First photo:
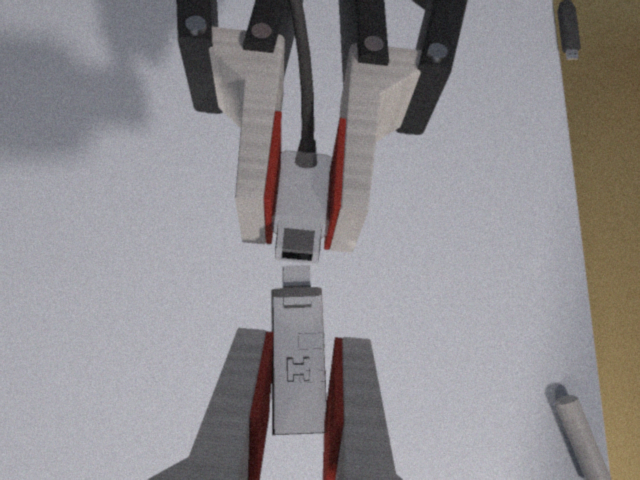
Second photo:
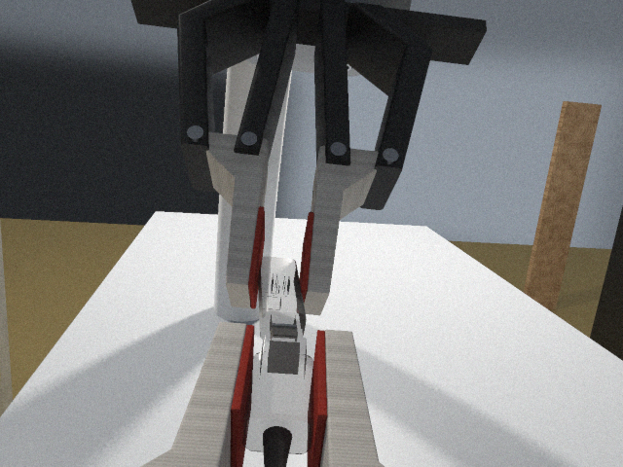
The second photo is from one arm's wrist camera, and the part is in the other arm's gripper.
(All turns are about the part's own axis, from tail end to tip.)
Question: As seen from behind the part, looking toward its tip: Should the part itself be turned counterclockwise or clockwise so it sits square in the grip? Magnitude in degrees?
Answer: 2° clockwise
